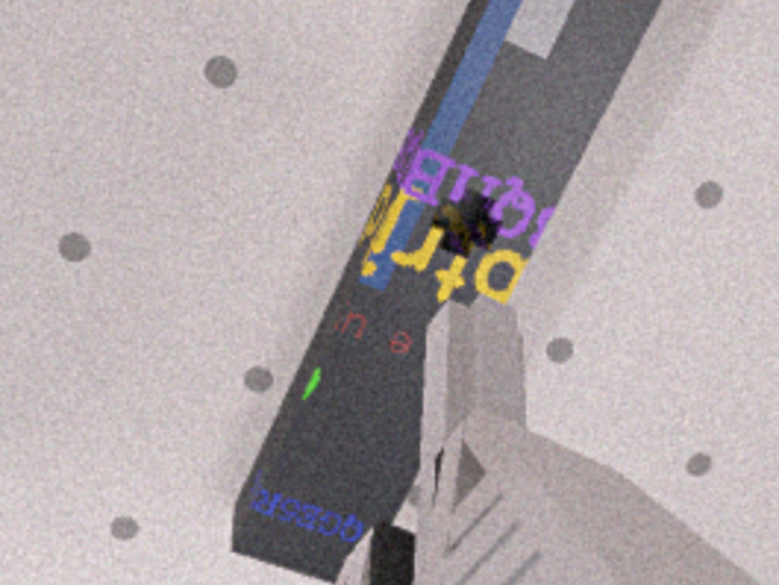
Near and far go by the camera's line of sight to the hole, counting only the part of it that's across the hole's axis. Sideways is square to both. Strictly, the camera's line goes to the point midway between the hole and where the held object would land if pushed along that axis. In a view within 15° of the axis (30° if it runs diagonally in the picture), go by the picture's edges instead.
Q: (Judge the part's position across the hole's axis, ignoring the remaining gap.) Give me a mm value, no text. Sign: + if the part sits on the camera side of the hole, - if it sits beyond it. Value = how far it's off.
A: 4.0
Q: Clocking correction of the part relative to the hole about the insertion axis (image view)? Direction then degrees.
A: CCW 5 deg
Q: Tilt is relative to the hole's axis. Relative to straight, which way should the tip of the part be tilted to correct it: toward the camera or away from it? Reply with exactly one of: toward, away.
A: away
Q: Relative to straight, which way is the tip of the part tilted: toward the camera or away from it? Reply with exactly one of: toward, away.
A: toward
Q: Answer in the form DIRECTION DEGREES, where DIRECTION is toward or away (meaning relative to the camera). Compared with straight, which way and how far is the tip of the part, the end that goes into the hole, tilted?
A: toward 12
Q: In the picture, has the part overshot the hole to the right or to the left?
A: It has overshot to the left.
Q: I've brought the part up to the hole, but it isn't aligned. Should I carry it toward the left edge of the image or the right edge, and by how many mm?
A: The right edge, 3.6 mm
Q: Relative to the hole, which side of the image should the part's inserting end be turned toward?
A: Left
